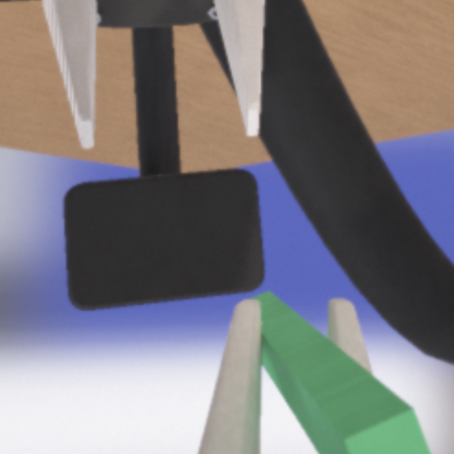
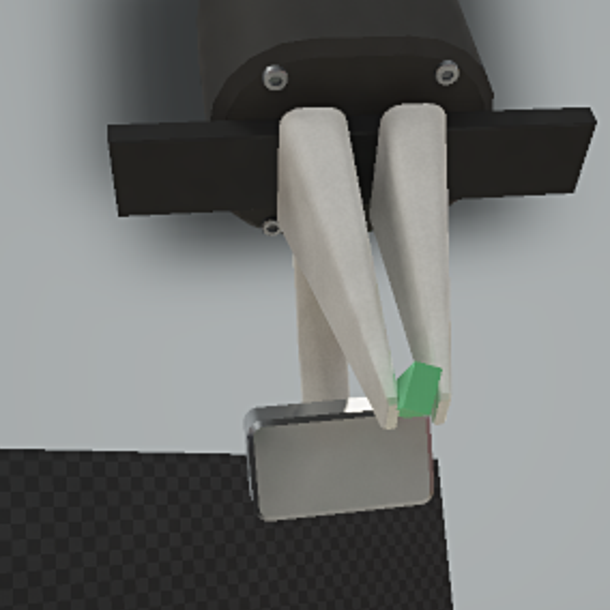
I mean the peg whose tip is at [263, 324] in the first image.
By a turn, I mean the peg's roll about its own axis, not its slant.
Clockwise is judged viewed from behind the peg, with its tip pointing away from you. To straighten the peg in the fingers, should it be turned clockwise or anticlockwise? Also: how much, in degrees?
clockwise, 20°
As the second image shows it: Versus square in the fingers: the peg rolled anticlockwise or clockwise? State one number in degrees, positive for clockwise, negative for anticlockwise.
+20
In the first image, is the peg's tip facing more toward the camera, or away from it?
away
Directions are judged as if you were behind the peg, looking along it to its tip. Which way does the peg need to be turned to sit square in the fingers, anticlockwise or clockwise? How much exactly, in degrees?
clockwise, 20°
